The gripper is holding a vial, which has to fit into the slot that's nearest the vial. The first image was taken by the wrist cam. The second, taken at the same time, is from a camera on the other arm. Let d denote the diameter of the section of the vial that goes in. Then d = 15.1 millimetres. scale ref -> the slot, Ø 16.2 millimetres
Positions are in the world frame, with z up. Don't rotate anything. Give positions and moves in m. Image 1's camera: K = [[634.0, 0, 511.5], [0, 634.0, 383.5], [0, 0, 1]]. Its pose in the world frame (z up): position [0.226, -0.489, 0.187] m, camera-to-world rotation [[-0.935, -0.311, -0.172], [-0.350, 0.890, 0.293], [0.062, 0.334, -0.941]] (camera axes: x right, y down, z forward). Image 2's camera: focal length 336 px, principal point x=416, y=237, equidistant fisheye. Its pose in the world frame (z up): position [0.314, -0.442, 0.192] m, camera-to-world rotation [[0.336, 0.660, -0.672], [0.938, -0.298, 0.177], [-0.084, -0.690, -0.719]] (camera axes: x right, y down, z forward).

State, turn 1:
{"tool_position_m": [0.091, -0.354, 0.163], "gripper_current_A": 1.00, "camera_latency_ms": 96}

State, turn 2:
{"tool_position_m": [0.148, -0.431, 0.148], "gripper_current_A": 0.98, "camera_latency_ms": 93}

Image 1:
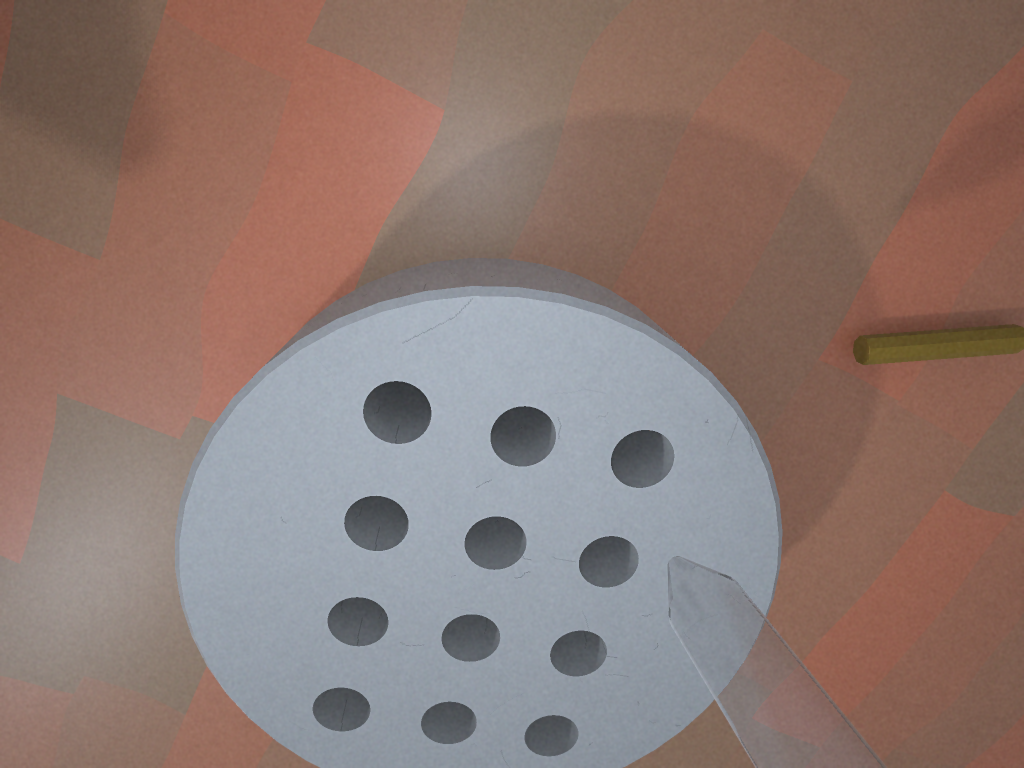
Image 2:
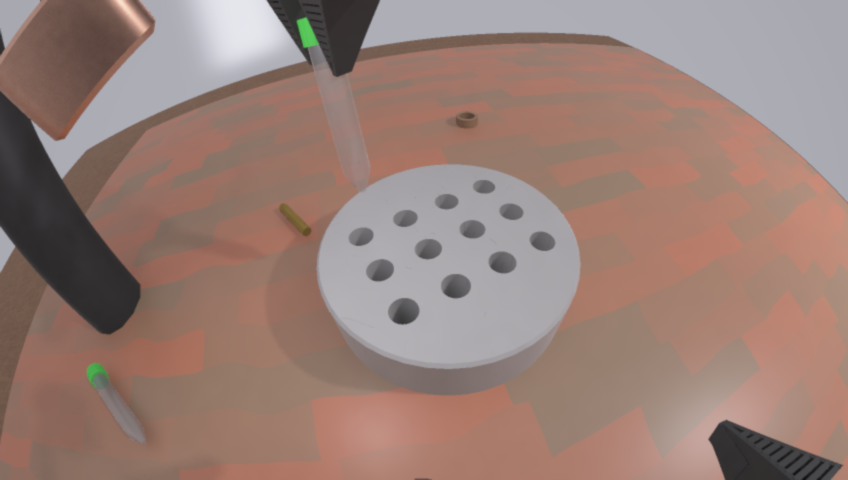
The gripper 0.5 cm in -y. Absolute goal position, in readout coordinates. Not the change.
[0.148, -0.436, 0.148]

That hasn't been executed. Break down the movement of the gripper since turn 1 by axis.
[0.057, -0.077, -0.015]

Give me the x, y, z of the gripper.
[0.148, -0.431, 0.148]
